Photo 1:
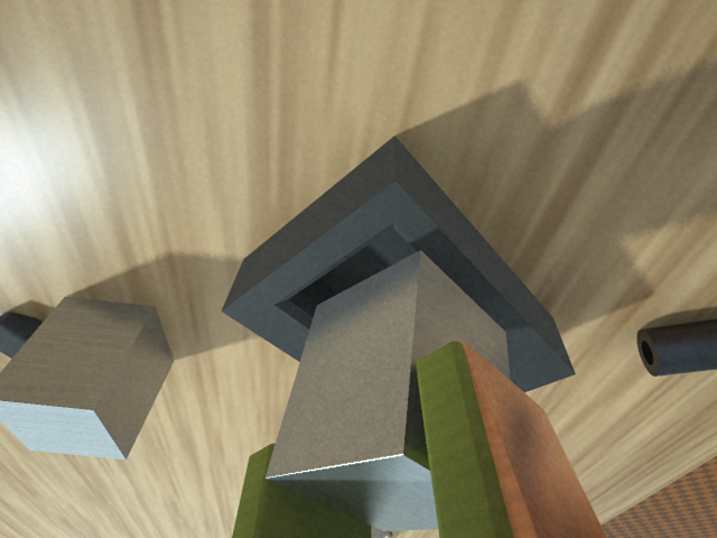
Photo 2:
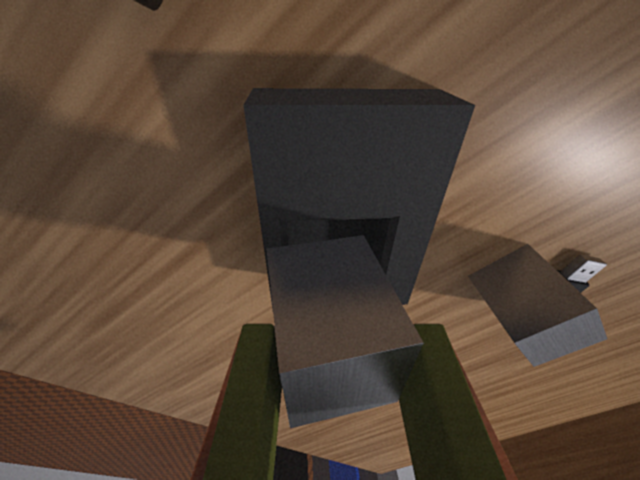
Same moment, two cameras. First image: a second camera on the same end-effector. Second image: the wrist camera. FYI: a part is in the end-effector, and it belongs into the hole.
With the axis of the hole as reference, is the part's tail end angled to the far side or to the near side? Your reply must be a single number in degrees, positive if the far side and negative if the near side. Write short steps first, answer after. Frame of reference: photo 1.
Leading end at (409, 318)
30 mm back along its center line: (394, 469)
If it were straight, that would be at (415, 464)
The difference has a component of 6.7 px to the far side
At about 2.81 px/mm, that's 6.7 / 2.81 = 2.4 mm
Its tail end leans asin(2.4 / 30) = 5° that way, so its leading end points to the near side
Final answer: 5

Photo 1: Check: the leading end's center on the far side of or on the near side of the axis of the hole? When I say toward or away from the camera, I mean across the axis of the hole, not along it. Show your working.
Photo 1: leading end at (409, 318), hole at (383, 312)
Photo 2: leading end at (316, 276), hole at (337, 262)
Let g be the gap along the axis, d the offset away from photo 1's camera, and s the offset to the right in photo 1
s ≈ 5.5 mm
In photo 1 it looks 0.9 mm out along the axis: 0.73 g + 0.68 d - 0.03 s = 0.9
In photo 2 it looks 3.0 mm out along the axis: 0.69 g - 0.46 d - 0.55 s = 3.0
Solving: g = 5.7 mm, d = -4.6 mm
Final answer: near side

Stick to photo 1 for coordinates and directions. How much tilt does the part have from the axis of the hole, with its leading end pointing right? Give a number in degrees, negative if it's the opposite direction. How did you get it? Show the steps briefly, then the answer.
Leading end at (409, 318)
30 mm back along its center line: (394, 469)
If it were straight, that would be at (415, 464)
The difference has a component of 20.7 px left
At about 6.48 px/mm, that's 20.7 / 6.48 = 3.2 mm
Its tail end leans asin(3.2 / 30) = 6° that way, so its leading end points right
Final answer: 6

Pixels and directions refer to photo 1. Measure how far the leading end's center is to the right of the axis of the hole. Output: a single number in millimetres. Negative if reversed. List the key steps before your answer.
Leading end at (409, 318), hole at (383, 312)
Gap along the axis ≈ 5.7 mm
Pushed straight in, it lands at (408, 298)
Its miss has a component of 24.8 px right
Scale that way ≈ 4.51 px/mm
Offset = 24.8 / 4.51 = 5.5 mm
Final answer: 5.5
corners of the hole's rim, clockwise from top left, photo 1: (286, 305), (393, 234), (481, 320), (376, 370)
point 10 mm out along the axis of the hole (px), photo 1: (382, 348)
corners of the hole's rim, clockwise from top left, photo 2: (286, 225), (392, 221), (376, 291), (291, 296)
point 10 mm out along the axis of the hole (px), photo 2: (341, 285)
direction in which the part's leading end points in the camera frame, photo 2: [-0.21, -0.61, 0.76]
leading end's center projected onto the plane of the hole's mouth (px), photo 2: (315, 263)
